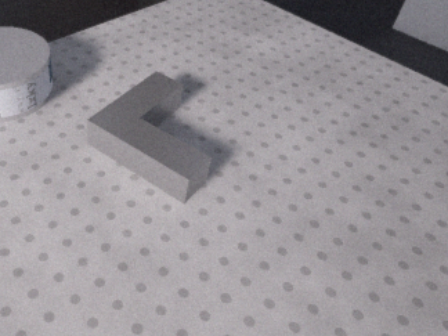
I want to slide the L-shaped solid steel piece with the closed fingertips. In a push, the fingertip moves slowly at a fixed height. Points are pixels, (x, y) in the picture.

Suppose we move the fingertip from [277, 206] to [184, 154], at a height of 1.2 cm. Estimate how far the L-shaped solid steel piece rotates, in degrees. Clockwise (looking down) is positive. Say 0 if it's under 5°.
0
